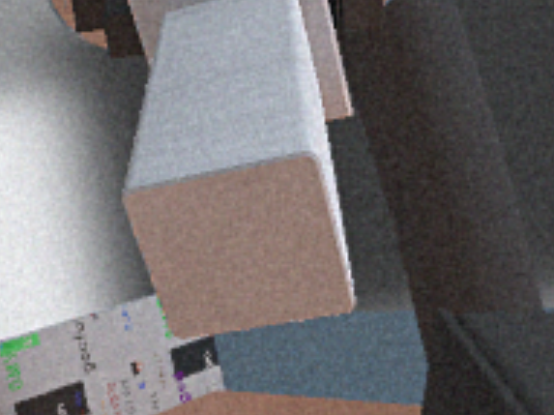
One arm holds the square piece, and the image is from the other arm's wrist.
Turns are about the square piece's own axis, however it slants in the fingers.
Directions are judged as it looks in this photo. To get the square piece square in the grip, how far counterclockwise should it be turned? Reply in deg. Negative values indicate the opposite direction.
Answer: -10

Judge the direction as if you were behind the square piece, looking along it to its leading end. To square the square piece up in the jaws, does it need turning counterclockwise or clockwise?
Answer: counterclockwise

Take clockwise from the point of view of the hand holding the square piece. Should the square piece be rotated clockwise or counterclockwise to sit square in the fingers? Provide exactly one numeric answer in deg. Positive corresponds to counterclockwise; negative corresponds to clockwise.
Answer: +10

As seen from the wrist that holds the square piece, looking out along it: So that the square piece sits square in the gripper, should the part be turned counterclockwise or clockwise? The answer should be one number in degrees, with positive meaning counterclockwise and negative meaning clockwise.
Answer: +10
